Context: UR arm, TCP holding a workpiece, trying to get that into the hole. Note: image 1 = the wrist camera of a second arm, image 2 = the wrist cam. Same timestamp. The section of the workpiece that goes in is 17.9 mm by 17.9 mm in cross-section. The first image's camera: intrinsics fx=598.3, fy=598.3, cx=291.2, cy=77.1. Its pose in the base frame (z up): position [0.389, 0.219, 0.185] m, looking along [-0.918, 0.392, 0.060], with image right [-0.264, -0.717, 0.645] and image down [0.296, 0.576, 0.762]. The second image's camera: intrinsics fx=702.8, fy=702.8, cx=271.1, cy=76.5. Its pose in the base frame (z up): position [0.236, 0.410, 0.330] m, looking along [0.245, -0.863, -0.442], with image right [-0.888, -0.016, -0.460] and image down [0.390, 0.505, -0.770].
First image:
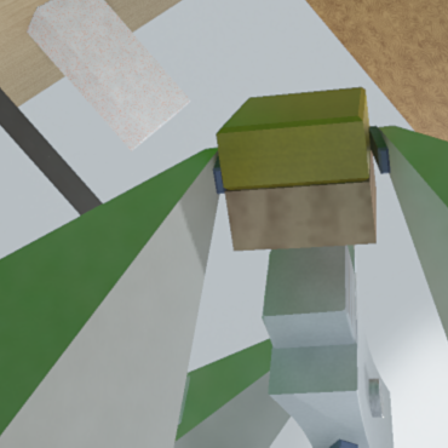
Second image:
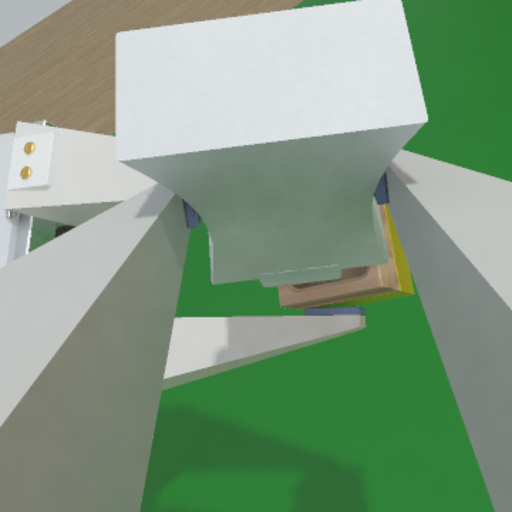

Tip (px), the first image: [305, 277]
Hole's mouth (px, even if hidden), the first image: [311, 217]
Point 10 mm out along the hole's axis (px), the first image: [316, 262]
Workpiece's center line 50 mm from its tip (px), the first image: [344, 398]
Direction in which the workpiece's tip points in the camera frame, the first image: [-0.21, -0.81, -0.55]
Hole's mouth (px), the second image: [321, 240]
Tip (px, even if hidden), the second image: [297, 244]
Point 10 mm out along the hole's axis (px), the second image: [303, 234]
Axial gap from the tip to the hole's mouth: 13.3 mm
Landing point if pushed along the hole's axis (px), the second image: [322, 251]
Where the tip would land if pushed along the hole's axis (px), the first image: [297, 218]
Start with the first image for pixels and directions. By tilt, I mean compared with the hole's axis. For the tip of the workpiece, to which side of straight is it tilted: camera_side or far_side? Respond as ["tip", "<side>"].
["tip", "camera_side"]
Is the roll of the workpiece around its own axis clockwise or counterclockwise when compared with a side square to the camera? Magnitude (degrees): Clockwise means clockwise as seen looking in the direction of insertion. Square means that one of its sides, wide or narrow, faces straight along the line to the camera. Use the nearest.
Counterclockwise, 17.6 degrees
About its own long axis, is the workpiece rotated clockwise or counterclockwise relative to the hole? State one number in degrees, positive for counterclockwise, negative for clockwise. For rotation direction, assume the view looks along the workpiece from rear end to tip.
0.0
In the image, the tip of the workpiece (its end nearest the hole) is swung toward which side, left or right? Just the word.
left
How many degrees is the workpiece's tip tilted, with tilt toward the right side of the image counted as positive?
-6.5°
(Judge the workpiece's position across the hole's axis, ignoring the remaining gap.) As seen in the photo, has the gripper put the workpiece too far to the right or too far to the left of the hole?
It has put it too far to the left.
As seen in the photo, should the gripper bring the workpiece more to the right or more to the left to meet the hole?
It should bring it more to the right.
